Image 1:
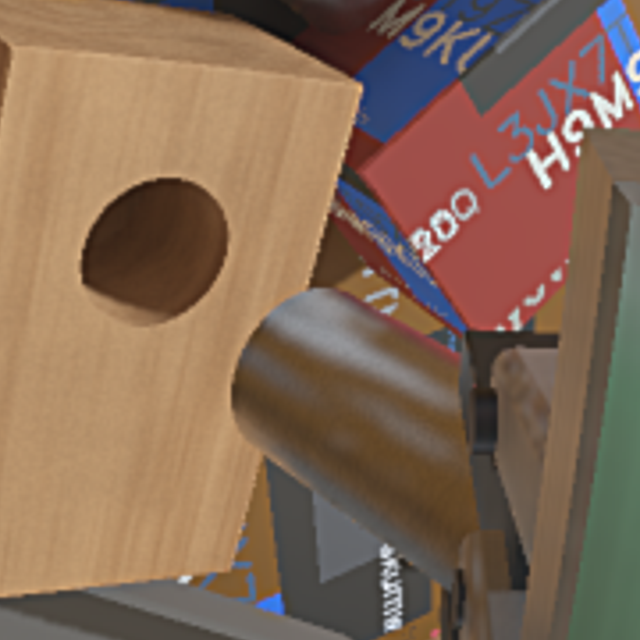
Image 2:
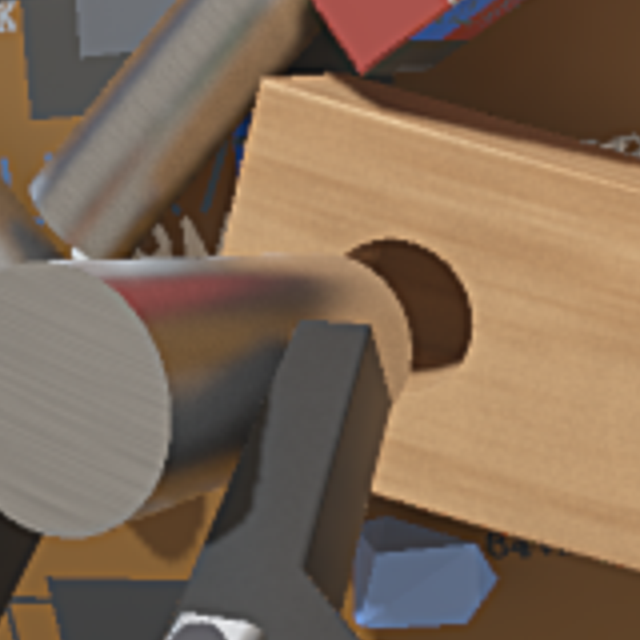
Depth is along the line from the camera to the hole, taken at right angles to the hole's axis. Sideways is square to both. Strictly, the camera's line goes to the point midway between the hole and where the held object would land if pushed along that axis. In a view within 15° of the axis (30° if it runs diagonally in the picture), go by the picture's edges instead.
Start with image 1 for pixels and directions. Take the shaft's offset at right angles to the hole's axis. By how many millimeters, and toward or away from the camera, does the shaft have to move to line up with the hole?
3.0 mm toward the camera.
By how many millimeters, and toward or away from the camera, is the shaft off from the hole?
3.0 mm away from the camera.
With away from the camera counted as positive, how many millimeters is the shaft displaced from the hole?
3.0 mm
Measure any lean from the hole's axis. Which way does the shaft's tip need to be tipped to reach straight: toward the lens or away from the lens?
Away from the lens, by 2°.
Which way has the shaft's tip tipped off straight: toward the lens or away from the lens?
Toward the lens, by 2°.
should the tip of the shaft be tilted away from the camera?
yes
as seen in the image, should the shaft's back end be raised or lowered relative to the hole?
it should be lowered.
